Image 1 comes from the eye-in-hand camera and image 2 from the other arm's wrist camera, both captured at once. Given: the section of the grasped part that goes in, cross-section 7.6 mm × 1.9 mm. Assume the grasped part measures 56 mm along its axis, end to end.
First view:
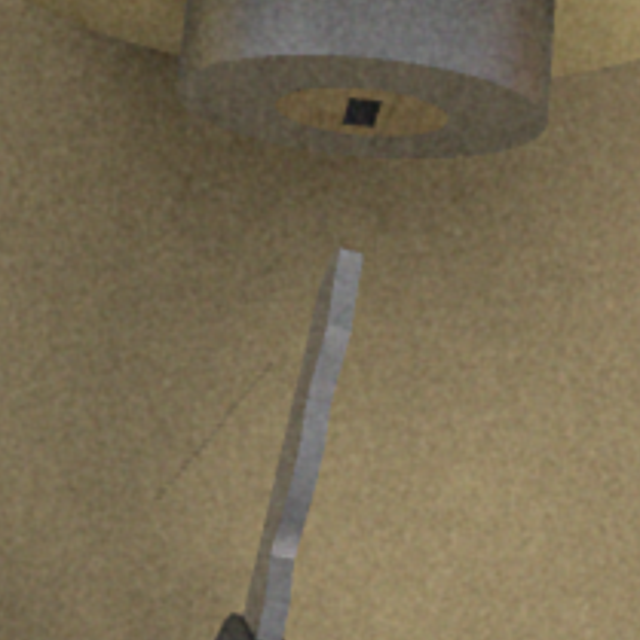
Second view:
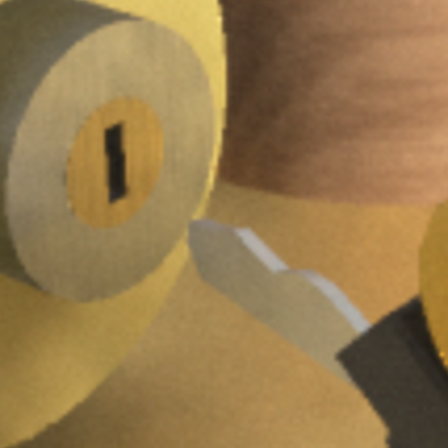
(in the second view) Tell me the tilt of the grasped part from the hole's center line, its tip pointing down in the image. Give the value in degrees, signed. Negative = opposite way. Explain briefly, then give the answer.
Tip at (195, 229)
20 mm back along its center line: (332, 324)
If it were straight, that would be at (353, 287)
The difference has a component of 41.8 px down in the image
At about 10.66 px/mm, that's 41.8 / 10.66 = 3.9 mm
Its rear end leans asin(3.9 / 20) = 11° that way, so its tip points up in the image
Answer: -11
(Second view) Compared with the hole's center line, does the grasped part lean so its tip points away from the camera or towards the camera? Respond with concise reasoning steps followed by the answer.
If it were straight, the grasped part would be seen about 51° from end-on
It's seen about 50° from end-on
Its rear end leans 51 - 50 = 1° towards the camera, so its tip points away from the camera
Answer: away
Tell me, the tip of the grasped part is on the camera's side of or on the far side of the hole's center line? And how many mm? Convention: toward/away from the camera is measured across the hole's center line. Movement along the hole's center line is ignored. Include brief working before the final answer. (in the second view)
The second view: tip at (195, 229), hole at (115, 162)
The first view: tip at (349, 251), hole at (361, 112)
Let g be the gap along the axis, d the offset away from the second view's camera, and s the offset downward in the second view
s ≈ 3.4 mm
In the second view it looks 9.4 mm out along the axis: 0.75 g + 0.66 d - 0.01 s = 9.4
In the first view it looks 0.0 mm across the axis (right is positive): 0.8 d - 0.6 s = 0.0
Solving: g = 10.3 mm, d = 2.6 mm
Answer: far side, 2.6 mm
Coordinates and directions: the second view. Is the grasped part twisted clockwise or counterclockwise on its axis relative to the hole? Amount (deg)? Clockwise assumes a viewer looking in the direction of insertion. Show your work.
Across its tip, its midline runs from (193, 239) to (197, 219)
Matched to the hole, that would run from (195, 239) to (196, 219)
So it's rolled about 9° clockwise
Answer: clockwise, 9°
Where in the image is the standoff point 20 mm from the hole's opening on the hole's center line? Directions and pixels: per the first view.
(339, 366)
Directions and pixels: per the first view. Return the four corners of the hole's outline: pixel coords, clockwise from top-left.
(348, 96), (382, 100), (373, 127), (342, 124)
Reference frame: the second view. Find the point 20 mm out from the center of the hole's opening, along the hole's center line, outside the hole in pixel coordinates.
(267, 217)
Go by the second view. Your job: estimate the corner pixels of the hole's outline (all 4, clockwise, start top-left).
(103, 128), (122, 120), (127, 196), (108, 204)
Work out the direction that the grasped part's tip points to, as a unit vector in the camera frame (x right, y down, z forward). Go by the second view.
[-0.69, -0.48, 0.54]
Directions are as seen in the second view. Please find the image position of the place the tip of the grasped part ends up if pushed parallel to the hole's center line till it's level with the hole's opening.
(119, 201)
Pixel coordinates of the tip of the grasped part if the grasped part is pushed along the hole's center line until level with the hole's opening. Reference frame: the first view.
(360, 126)
